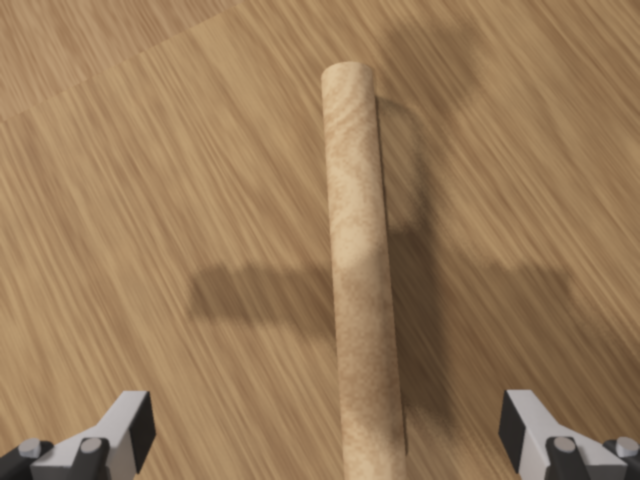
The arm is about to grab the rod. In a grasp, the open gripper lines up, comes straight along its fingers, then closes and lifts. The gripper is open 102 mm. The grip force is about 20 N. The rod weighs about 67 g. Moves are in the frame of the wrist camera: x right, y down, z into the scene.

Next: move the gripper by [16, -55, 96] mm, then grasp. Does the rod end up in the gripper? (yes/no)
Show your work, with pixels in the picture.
Open fingertips: [252, 231] and [464, 229]
Their height above the table: 15 mm
Way in: clear.
The fingers overlap it by 20 mm from their tips.
Width at the pads: 26 mm
Once gripped, the pads press on it head-on.
Weight: about 67 g
Center of mass: [359, 257]
The pads can hold that.
Answer: yes

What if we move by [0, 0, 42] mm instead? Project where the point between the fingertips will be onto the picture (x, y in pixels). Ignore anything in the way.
[325, 375]

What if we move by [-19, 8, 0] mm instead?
[260, 439]

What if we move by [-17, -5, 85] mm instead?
[286, 339]

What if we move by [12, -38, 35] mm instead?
[358, 275]
